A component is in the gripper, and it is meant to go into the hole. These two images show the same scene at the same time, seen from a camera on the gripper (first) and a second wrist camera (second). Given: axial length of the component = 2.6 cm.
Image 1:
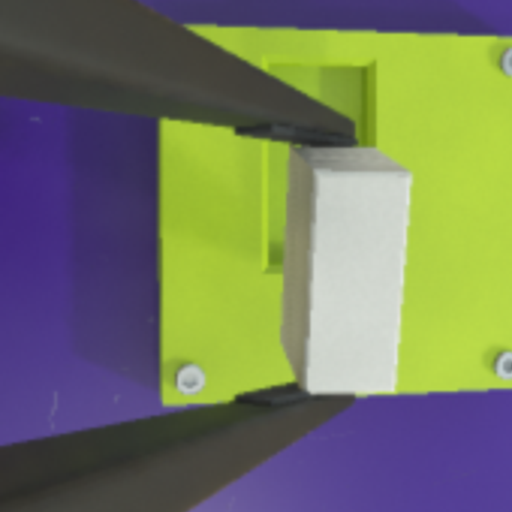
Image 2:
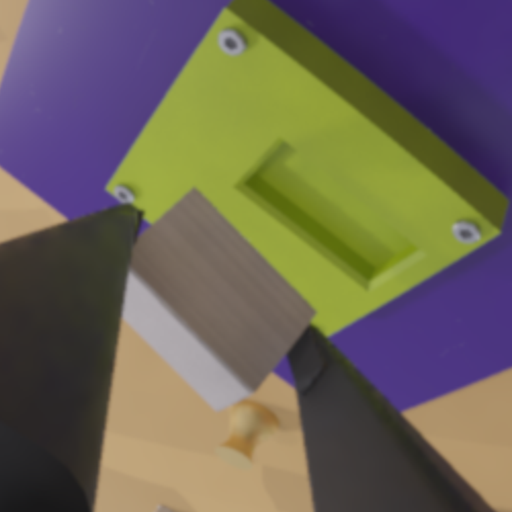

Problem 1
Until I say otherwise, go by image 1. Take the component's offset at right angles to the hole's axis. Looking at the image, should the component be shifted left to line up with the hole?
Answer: No
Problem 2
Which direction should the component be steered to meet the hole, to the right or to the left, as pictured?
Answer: It should be steered to the right.
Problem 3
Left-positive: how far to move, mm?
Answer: -5.6 mm
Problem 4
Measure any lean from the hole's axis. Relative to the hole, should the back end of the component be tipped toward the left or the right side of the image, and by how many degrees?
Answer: Toward the right side, 2 degrees
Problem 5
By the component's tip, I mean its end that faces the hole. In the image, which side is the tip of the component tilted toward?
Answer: Right
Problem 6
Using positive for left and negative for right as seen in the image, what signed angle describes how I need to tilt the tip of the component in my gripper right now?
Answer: 2°
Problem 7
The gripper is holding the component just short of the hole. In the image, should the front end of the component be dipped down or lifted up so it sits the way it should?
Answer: down
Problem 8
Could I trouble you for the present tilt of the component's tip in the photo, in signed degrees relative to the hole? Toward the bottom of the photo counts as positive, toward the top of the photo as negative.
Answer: -10°
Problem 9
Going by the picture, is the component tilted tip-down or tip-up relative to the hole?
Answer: tip-up
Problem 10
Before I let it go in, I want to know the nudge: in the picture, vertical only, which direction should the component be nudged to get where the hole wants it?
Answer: Up
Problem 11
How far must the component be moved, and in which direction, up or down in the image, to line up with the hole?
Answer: 14.2 mm up
